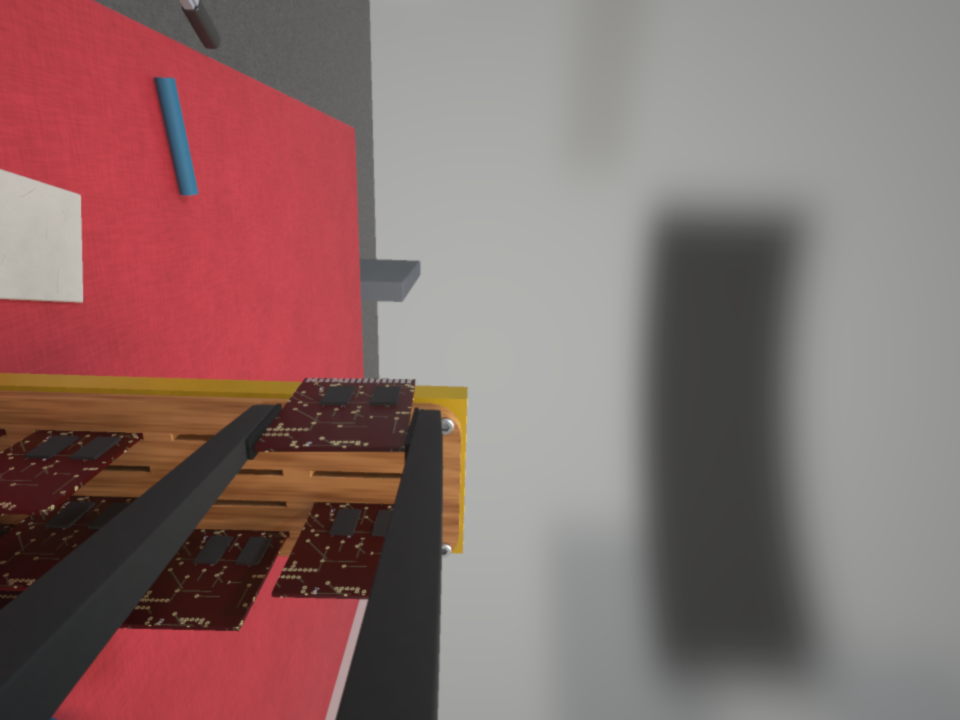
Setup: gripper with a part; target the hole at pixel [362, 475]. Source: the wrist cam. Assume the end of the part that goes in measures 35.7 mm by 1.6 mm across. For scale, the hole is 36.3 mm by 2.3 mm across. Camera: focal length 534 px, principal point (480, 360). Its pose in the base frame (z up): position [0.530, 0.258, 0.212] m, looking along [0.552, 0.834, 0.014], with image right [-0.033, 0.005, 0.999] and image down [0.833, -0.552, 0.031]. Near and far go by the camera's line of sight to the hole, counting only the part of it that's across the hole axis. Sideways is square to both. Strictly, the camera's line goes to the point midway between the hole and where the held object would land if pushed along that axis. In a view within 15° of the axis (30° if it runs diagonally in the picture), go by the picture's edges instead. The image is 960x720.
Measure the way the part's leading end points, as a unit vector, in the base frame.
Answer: [0.28, 0.96, -0.06]
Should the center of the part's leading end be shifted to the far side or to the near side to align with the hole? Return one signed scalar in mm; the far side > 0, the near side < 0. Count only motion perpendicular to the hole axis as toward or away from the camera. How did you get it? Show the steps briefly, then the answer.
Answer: Leading end at (360, 380), hole at (362, 475)
Gap along the axis ≈ 1.2 mm
Pushed straight in, it lands at (361, 379)
Its miss has a component of 88.8 px to the near side
Scale that way ≈ 2.6 px/mm
Offset = 88.8 / 2.6 = 34.2 mm
Answer: 34.2
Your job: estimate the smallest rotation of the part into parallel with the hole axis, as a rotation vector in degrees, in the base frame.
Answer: [3, -1, 2]
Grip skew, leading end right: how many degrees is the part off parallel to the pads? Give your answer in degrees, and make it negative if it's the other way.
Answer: -3
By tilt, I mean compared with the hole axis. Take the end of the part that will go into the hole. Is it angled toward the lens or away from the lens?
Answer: Away from the lens
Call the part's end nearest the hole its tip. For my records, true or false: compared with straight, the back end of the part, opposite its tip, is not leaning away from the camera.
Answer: True
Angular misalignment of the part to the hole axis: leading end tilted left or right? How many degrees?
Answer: left, 2 degrees
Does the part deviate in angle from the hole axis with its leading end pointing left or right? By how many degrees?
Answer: left, 2 degrees
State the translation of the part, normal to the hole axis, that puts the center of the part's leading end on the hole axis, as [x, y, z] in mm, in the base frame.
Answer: [35.6, -8.7, -1.1]
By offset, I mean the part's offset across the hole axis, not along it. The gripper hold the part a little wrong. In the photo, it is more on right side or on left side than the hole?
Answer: Left side
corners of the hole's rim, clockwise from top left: (311, 471), (414, 474), (414, 479), (311, 476)
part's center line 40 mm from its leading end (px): (337, 433)
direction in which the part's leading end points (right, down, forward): [-0.06, -0.30, 0.95]
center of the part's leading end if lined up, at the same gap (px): (362, 477)
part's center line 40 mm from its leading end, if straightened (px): (328, 439)
